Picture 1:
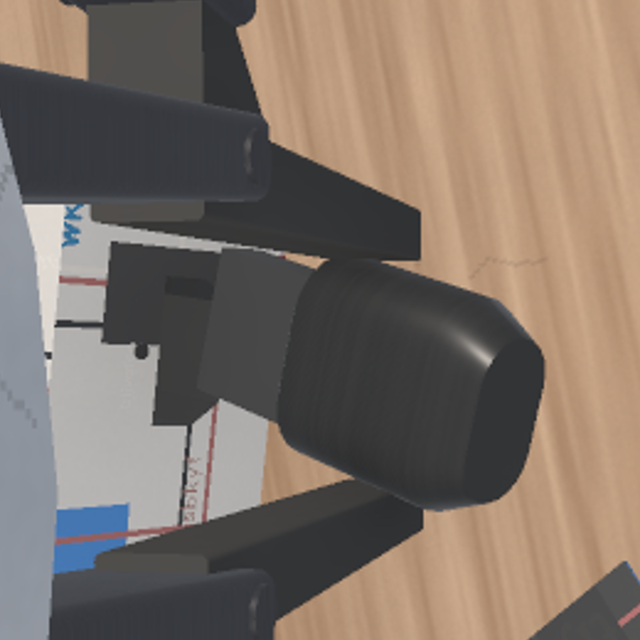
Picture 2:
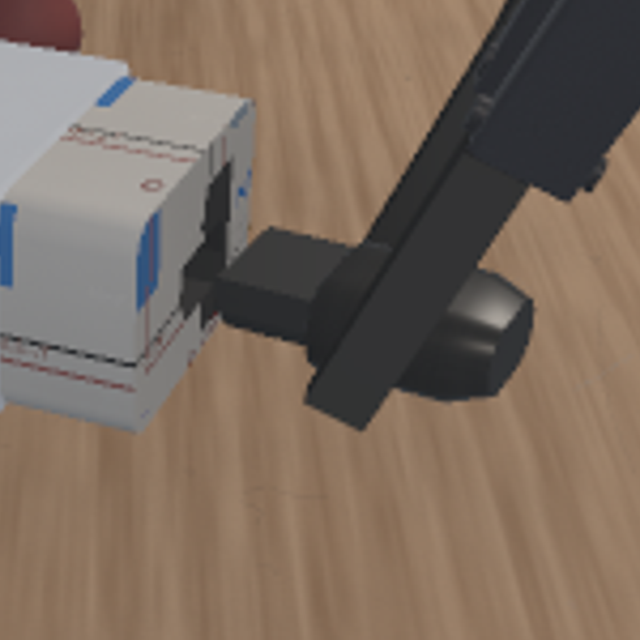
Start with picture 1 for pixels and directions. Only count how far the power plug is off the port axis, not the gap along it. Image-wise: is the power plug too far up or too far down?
Too far up
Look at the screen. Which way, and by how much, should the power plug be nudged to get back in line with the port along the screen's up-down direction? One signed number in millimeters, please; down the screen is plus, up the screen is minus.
+5.1 mm
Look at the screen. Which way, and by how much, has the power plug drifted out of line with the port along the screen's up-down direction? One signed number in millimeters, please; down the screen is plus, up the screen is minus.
-5.1 mm
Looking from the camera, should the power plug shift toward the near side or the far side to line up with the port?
Near side
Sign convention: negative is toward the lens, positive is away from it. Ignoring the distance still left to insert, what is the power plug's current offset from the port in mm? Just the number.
2.0
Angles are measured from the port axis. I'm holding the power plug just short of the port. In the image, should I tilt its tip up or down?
Down
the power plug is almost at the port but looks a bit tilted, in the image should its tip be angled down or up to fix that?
its tip should be angled down.
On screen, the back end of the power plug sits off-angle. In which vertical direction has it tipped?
Down
